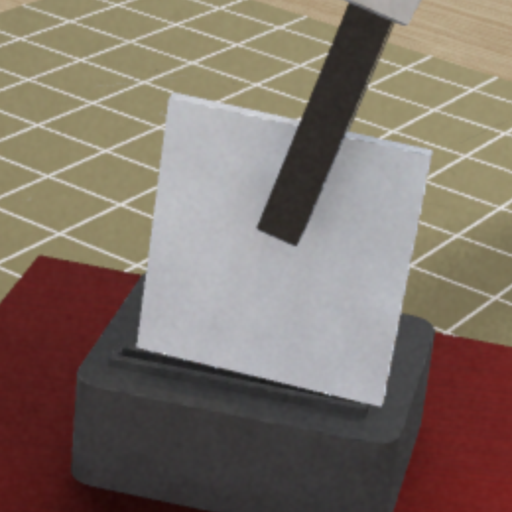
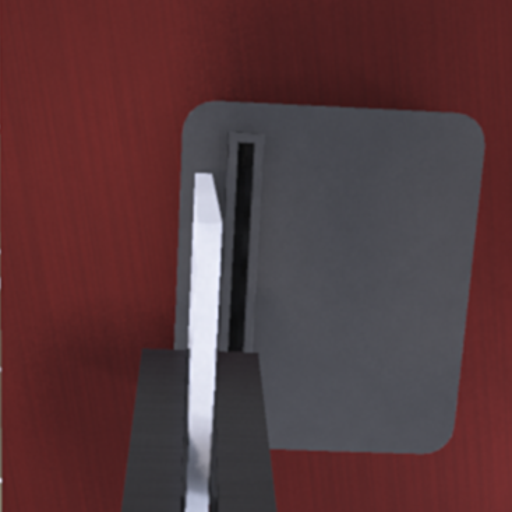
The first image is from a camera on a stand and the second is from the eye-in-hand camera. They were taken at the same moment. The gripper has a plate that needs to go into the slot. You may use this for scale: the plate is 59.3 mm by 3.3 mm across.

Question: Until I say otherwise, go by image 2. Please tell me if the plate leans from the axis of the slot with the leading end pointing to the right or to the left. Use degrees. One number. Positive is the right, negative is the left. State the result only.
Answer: 0
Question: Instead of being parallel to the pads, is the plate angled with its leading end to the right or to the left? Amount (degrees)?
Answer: 0 degrees
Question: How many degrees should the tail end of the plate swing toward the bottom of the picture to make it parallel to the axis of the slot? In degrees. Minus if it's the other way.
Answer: -3
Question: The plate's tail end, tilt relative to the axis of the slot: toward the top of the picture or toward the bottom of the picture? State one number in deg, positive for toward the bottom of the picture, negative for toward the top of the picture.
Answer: 3
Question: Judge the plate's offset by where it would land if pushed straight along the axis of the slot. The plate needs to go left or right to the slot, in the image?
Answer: Right
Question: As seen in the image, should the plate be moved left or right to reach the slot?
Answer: Right
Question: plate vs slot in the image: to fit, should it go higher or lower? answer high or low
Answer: high
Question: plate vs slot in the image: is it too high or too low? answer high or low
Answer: low
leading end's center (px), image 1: [259, 374]
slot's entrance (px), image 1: [240, 374]
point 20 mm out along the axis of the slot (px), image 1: [247, 301]
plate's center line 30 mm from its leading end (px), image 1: [277, 261]
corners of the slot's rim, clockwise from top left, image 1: [123, 347], [362, 395], [359, 403], [119, 354]
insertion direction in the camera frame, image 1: [-0.10, 0.90, 0.42]
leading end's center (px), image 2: [197, 311]
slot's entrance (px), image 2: [239, 278]
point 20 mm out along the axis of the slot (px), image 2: [244, 296]
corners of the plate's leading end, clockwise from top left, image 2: [195, 173], [211, 173], [199, 438], [184, 438]
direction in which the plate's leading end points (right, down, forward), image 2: [-0.03, -0.25, 0.97]
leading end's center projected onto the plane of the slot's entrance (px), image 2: [197, 304]
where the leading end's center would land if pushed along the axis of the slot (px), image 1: [256, 398]
